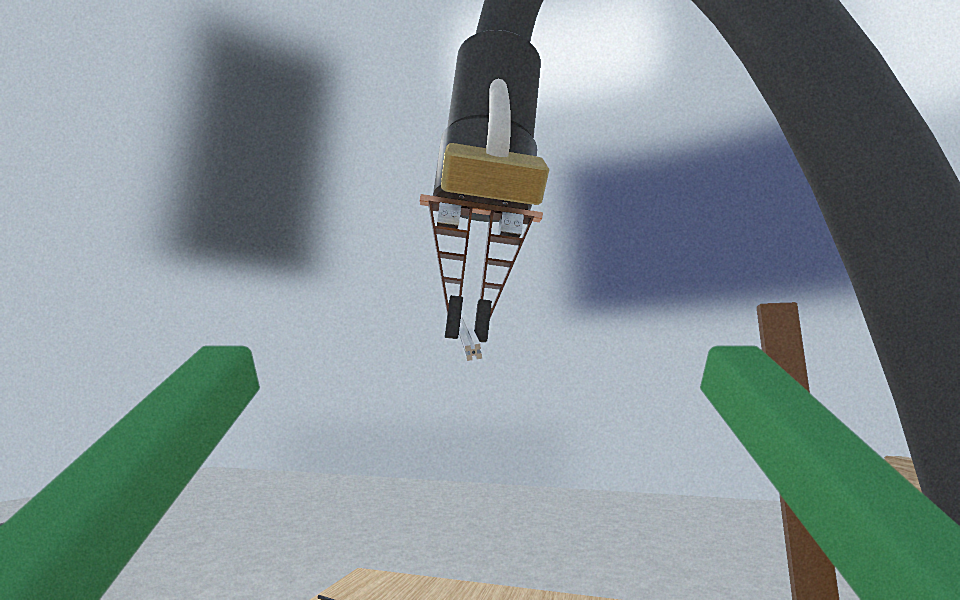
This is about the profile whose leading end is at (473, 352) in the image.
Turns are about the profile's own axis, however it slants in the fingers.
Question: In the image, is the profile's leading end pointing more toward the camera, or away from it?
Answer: toward
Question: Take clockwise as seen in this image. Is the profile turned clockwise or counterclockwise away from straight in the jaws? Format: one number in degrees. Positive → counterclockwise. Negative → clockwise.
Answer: 16
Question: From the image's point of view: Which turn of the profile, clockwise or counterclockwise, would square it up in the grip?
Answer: clockwise
